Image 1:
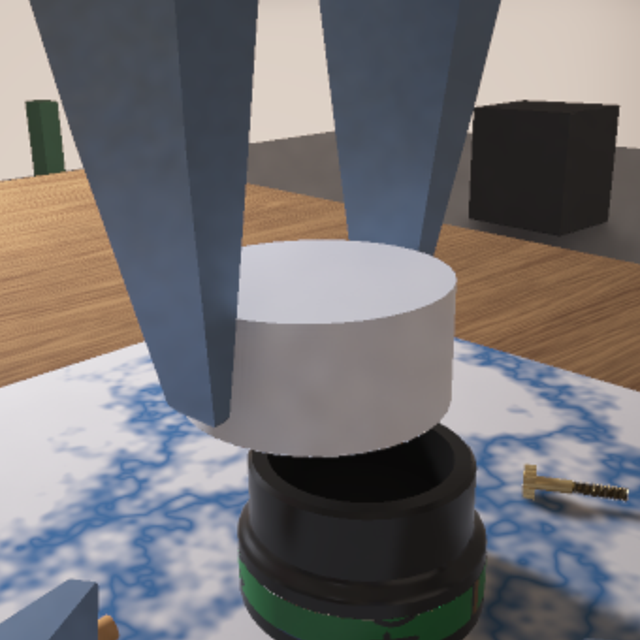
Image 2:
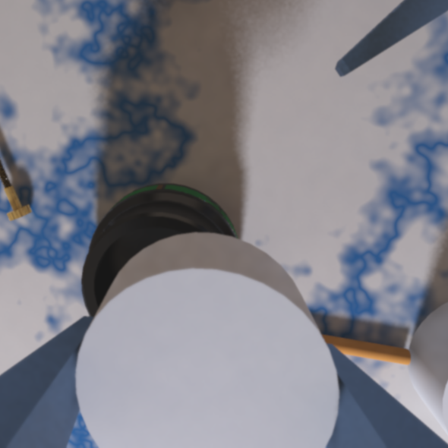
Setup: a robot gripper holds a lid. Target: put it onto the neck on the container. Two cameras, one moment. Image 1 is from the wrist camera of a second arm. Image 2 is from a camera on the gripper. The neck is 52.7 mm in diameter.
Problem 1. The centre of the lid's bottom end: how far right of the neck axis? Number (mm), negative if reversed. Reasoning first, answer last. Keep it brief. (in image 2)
Leading end at (202, 331), neck at (157, 290)
Gap along the axis ≈ 20.9 mm
Pushed straight on, it lands at (203, 297)
Its miss has a component of 46.6 px right
Scale that way ≈ 3.05 px/mm
Offset = 46.6 / 3.05 = 15.3 mm
=> 15.3

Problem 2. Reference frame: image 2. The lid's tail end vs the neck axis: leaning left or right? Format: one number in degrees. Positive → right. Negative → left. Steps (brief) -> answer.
Leading end at (202, 331)
20 mm back along its center line: (202, 375)
If it were straight, that would be at (202, 375)
The difference has a component of 0.0 px left
At about 4.36 px/mm, that's 0.0 / 4.36 = 0.0 mm
Its tail end leans asin(0.0 / 20) = 0° that way
=> 0
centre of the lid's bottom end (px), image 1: (313, 390)
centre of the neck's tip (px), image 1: (359, 451)
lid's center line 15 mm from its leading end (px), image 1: (311, 325)
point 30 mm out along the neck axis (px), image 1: (359, 332)
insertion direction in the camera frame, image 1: [0.05, 0.94, 0.32]
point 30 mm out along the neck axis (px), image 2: (144, 339)
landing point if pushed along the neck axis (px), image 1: (314, 476)
